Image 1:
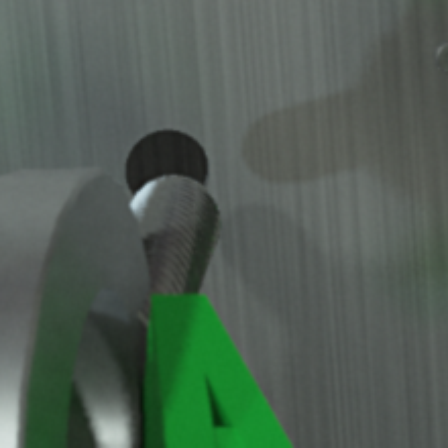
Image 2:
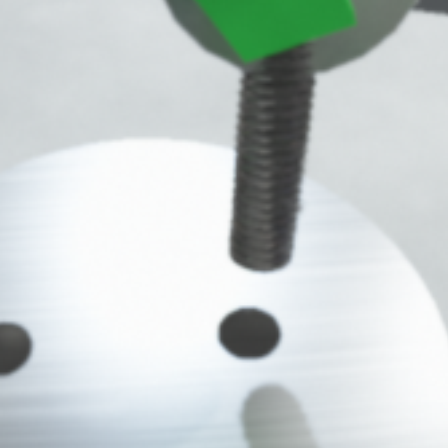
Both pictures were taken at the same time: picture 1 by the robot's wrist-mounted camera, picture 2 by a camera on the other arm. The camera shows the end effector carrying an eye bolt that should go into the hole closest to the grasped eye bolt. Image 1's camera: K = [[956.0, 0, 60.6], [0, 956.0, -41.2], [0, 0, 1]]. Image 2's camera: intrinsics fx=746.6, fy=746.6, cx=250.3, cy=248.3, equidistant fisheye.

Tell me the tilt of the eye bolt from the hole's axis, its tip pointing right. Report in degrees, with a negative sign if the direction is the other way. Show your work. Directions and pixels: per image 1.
Tip at (176, 218)
30 mm back along its center line: (114, 337)
If it were straight, that would be at (223, 362)
The difference has a component of 95.7 px left
At about 12.8 px/mm, that's 95.7 / 12.8 = 7.5 mm
Its back end leans asin(7.5 / 30) = 14° that way, so its tip points right
Final answer: 14
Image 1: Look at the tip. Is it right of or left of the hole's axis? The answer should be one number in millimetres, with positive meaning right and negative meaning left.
-0.7
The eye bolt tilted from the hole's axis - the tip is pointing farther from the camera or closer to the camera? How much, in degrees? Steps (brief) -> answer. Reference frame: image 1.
Tip at (176, 218)
30 mm back along its center line: (114, 337)
If it were straight, that would be at (223, 362)
The difference has a component of 49.1 px closer to the camera
At about 12.22 px/mm, that's 49.1 / 12.22 = 4.0 mm
Its back end leans asin(4.0 / 30) = 8° that way, so its tip points farther from the camera
Final answer: Farther, 8°
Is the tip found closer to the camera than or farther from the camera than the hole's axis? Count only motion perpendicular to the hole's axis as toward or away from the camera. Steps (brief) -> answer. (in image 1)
Image 1: tip at (176, 218), hole at (167, 171)
Image 2: tip at (259, 255), hole at (249, 332)
Let g be the gap along the axis, d the offset away from image 1's camera, and s the offset to the right in image 1
s ≈ -0.7 mm
In image 1 it looks 5.1 mm out along the axis: 0.33 g + 0.94 d + 0.01 s = 5.1
In image 2 it looks 11.1 mm out along the axis: 0.55 g - 0.33 d - 0.77 s = 11.1
Solving: g = 18.6 mm, d = -1.1 mm
Final answer: Closer
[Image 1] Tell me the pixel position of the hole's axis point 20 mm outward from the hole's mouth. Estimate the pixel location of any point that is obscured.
(188, 231)
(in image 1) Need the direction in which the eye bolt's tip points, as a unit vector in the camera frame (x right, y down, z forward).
[0.28, -0.05, 0.96]
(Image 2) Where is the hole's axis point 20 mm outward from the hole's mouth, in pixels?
(254, 254)
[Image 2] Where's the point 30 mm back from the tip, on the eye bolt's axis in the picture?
(280, 57)
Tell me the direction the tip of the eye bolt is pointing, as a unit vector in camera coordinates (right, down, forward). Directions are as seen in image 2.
[-0.08, 0.83, 0.55]
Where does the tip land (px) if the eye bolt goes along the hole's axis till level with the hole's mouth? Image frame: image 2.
(254, 327)
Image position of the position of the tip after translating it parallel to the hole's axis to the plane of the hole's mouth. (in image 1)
(159, 164)
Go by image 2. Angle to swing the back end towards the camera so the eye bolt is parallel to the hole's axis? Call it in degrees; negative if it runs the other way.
16
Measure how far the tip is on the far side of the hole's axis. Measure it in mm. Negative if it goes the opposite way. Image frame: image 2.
1.1
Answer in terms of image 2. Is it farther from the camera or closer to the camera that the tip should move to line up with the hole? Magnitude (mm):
Closer, 1.1 mm
